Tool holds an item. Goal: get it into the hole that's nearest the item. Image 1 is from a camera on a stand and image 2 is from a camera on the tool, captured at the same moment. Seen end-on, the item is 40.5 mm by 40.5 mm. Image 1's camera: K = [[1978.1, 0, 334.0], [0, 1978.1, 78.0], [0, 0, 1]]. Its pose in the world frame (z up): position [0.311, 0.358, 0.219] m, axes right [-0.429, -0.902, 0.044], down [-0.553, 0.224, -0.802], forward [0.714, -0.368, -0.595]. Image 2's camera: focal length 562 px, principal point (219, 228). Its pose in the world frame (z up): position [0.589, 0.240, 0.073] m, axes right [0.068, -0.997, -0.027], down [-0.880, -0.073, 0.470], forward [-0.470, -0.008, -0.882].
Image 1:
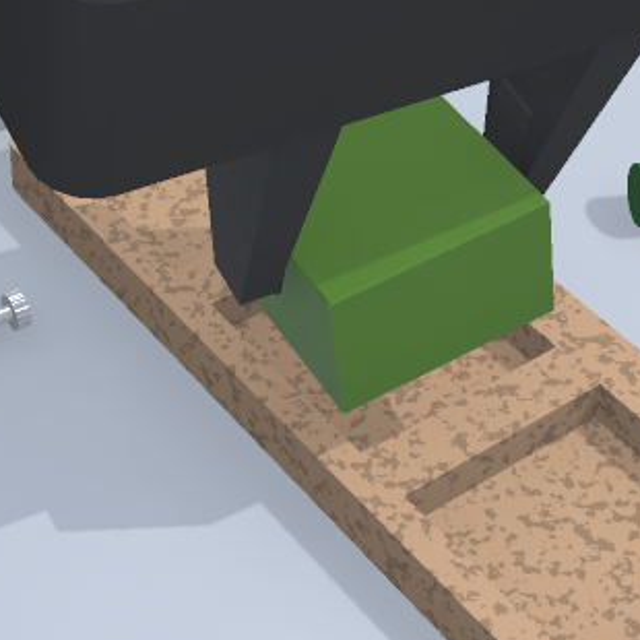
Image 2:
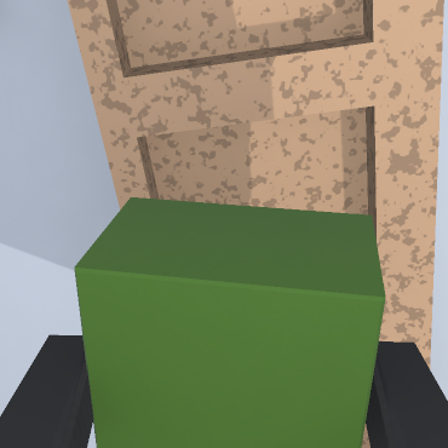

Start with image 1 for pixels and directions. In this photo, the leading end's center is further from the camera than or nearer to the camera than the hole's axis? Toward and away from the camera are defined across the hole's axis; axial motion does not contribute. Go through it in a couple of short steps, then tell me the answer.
Image 1: leading end at (388, 290), hole at (382, 325)
Image 2: leading end at (244, 305), hole at (265, 226)
Let g be the gap along the axis, d the offset away from image 1's camera, and s the offset to the right in image 1
s ≈ 0.6 mm
In image 1 it looks 6.0 mm out along the axis: 0.72 g + 0.69 d = 6.0
In image 2 it looks 14.1 mm out along the axis: 0.47 g - 0.67 d + 0.58 s = 14.1
Solving: g = 16.7 mm, d = -8.8 mm
=> Nearer
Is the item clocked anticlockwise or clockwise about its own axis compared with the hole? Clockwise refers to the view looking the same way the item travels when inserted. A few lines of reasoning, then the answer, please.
Across its leading end, its midline runs from (286, 338) to (486, 243)
Matched to the hole, that would run from (296, 348) to (476, 234)
So it's rolled about 8° clockwise
=> Clockwise
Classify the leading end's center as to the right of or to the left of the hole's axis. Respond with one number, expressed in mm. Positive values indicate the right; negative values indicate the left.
+0.6
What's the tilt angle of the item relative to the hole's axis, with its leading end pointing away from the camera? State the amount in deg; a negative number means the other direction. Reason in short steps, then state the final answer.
If it were straight, the item would be seen about 47° from end-on
It's seen about 45° from end-on
Its rear end leans 47 - 45 = 2° nearer to the camera, so its leading end points further from the camera
=> +2
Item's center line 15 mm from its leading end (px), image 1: (381, 226)
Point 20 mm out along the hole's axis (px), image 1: (389, 241)
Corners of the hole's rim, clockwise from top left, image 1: (210, 304), (400, 213), (556, 346), (361, 454)
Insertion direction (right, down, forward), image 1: [-0.04, 0.80, 0.60]
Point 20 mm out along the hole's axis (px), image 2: (271, 281)
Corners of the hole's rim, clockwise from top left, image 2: (136, 137), (374, 105), (377, 304), (178, 324)
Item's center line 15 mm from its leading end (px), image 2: (232, 358)
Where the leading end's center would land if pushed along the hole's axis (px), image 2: (243, 258)
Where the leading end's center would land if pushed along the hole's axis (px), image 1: (383, 360)
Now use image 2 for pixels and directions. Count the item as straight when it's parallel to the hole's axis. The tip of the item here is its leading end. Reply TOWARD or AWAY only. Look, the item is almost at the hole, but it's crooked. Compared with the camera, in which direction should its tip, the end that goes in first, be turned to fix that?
TOWARD
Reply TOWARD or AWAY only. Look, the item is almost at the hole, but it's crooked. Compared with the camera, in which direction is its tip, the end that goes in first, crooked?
AWAY
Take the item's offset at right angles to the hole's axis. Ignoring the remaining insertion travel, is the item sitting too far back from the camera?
Yes.
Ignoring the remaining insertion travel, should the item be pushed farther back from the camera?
No.
